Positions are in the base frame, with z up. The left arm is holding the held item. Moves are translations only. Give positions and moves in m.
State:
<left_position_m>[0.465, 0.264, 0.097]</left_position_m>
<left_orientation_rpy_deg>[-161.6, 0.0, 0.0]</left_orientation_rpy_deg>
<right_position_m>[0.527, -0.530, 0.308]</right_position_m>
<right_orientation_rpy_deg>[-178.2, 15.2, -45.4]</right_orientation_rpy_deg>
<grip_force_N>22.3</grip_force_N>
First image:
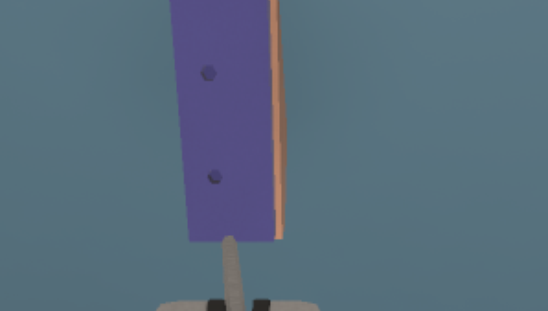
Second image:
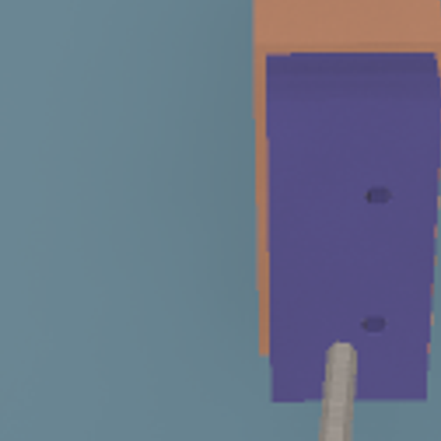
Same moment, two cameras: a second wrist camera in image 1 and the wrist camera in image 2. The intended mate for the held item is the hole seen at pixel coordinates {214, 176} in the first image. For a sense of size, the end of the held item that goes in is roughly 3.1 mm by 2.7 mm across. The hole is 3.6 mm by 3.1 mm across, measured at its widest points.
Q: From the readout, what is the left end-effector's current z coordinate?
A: 0.097
